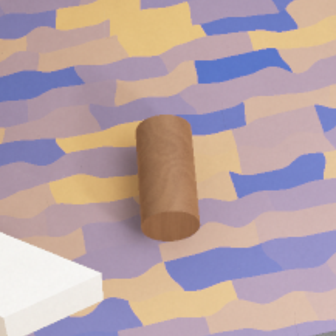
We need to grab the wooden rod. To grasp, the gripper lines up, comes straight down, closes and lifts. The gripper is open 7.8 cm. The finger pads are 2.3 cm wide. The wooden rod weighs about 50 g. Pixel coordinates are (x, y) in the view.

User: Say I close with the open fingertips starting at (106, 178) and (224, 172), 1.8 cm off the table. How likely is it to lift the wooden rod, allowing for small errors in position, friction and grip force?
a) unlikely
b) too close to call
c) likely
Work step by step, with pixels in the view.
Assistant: Way in: clear.
The fingers overlap it by 2.0 cm from their tips.
Width at the pads: 3.7 cm
Once gripped, the pads press on it head-on.
Weight: about 50 g
Center of mass: (167, 177), 0.3 cm horizontally from the middle of where it's gripped
The pads can hold that.
Answer: c
